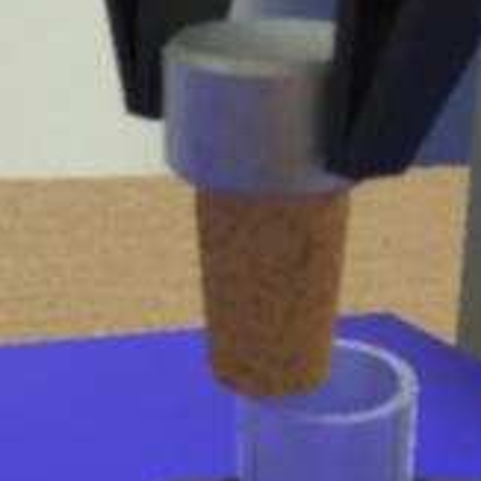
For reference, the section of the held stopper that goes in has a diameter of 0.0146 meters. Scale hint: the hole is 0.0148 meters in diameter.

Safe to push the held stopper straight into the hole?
Not yet. Move the held stopper 5.8 mm to the right and 2.6 mm away from the viewer. Then guide it straight in.
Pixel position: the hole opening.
(327, 378)
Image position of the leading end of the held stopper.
(269, 368)
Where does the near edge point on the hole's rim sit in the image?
(328, 414)
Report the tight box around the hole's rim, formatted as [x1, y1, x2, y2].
[254, 345, 400, 414]
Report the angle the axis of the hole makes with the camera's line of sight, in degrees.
62.2°
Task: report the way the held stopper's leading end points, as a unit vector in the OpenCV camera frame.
[-0.01, 0.95, 0.30]
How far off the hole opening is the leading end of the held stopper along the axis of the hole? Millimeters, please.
2.1 mm
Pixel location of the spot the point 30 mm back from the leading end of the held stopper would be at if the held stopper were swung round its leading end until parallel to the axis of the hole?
(274, 73)
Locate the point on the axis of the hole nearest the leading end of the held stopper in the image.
(327, 358)
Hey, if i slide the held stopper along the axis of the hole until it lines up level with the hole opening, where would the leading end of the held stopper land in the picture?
(269, 388)
